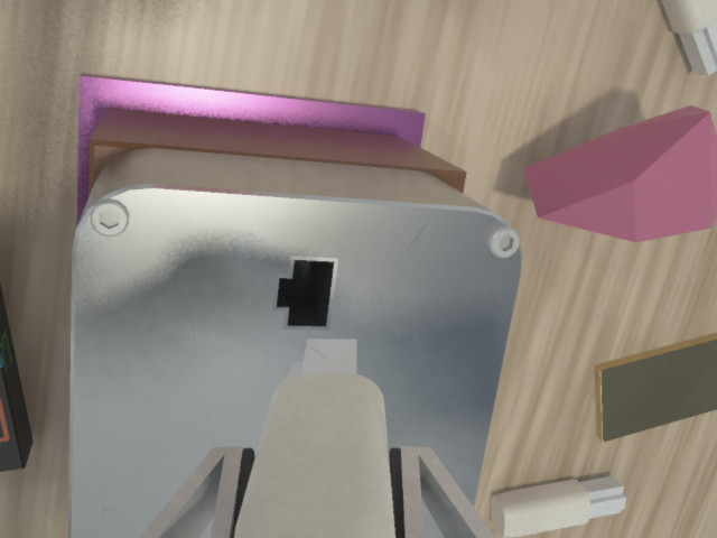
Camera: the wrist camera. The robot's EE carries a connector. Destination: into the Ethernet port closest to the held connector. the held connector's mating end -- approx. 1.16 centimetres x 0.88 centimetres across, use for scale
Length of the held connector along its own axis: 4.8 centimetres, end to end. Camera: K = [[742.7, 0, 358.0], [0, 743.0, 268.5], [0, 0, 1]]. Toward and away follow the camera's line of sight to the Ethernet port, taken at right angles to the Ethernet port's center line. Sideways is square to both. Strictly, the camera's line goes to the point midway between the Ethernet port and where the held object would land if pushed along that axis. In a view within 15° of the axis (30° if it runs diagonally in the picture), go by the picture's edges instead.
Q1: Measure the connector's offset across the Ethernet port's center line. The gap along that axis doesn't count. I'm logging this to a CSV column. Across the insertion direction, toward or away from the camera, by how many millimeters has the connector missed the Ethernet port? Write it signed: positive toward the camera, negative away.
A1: -1.1

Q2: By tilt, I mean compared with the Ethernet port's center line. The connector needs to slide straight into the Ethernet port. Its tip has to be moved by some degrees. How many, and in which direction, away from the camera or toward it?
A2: 11 degrees, toward the camera.

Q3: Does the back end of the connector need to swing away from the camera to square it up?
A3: Yes

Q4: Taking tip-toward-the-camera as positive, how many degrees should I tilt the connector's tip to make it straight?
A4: 11 degrees

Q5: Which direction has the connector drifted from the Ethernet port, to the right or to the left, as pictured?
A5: It has drifted to the left.

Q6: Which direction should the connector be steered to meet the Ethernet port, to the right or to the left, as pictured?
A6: It should be steered to the right.

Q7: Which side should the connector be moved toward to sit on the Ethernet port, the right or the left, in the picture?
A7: right

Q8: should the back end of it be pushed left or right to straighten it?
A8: right

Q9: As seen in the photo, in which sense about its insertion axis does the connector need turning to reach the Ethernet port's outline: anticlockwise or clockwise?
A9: clockwise

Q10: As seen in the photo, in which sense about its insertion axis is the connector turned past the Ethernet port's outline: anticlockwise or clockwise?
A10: anticlockwise

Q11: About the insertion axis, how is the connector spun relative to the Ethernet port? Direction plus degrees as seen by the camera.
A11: CCW 7°
